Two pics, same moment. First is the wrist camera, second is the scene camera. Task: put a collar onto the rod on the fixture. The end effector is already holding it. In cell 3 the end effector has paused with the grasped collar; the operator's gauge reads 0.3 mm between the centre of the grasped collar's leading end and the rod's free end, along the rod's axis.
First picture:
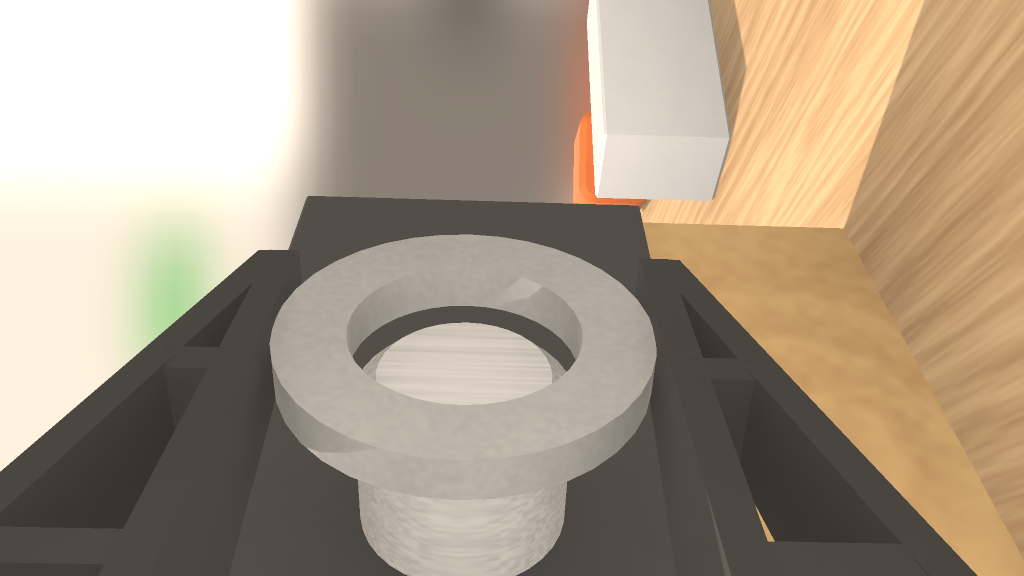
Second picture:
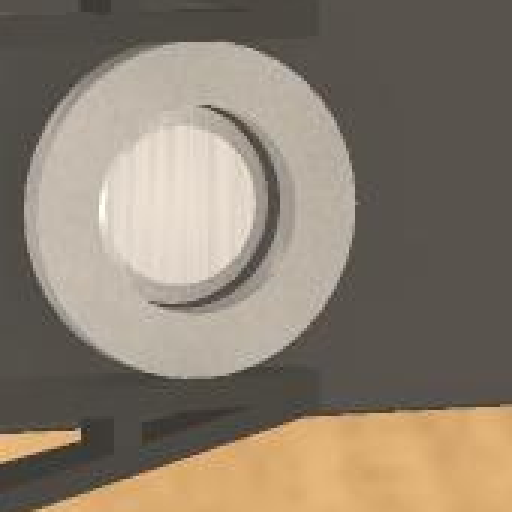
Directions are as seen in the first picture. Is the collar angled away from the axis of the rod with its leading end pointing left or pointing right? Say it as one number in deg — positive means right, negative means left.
0

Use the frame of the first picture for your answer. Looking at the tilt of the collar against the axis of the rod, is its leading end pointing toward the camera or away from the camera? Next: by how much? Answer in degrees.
0 deg

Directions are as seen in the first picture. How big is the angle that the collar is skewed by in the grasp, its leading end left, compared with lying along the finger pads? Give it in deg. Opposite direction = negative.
1
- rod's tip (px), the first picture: x=464, y=373
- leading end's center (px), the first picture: x=464, y=369
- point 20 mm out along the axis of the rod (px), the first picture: x=466, y=160
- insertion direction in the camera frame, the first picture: [-0.03, 0.84, 0.54]
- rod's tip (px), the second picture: x=181, y=205
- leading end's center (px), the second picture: x=183, y=205
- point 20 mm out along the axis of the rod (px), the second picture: x=255, y=226
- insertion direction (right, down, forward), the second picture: [-0.34, -0.03, 0.94]
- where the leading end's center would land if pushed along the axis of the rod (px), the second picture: x=182, y=205
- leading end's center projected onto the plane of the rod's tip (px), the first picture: x=464, y=372
